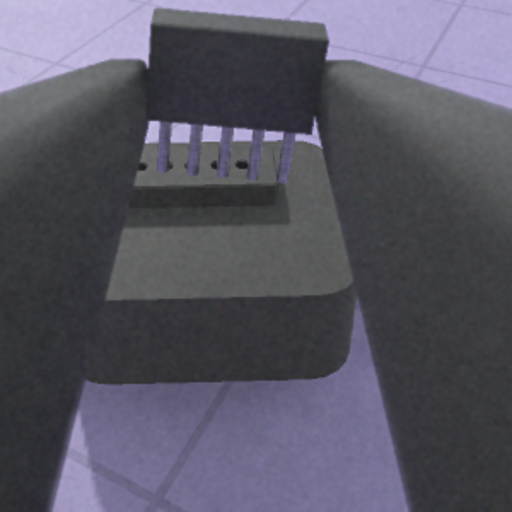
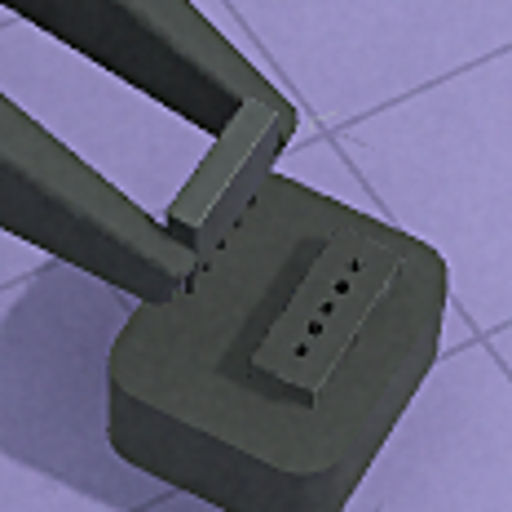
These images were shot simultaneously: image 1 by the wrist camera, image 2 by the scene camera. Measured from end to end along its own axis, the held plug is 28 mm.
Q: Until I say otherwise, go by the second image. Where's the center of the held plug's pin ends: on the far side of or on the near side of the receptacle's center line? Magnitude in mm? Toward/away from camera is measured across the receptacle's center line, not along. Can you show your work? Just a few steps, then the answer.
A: The second image: lower end at (219, 245), receptacle at (327, 307)
The first image: lower end at (222, 174), receptacle at (191, 165)
Let g be the gap along the axis, d the offset away from the second image's camera, and s the offset to the right in the second image
s ≈ -19.6 mm
In the second image it looks 8.4 mm out along the axis: 0.56 g + 0.83 d + 0.02 s = 8.4
In the first image it looks -1.8 mm out along the axis: 0.8 g - 0.23 d + 0.55 s = -1.8
Solving: g = 12.0 mm, d = 2.5 mm
Final answer: far side, 2.5 mm
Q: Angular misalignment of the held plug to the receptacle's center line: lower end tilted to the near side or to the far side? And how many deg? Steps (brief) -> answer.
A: If it were straight, the held plug would be seen about 35° from end-on
It's seen about 29° from end-on
Its rear end leans 35 - 29 = 6° to the near side, so its lower end points to the far side
Final answer: far side, 6°
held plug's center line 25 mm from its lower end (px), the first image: (238, 41)
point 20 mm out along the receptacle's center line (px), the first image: (188, 78)
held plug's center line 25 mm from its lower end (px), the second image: (221, 171)
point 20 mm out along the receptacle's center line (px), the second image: (334, 240)
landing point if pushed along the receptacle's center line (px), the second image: (217, 285)
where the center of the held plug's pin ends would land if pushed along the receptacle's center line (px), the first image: (222, 228)
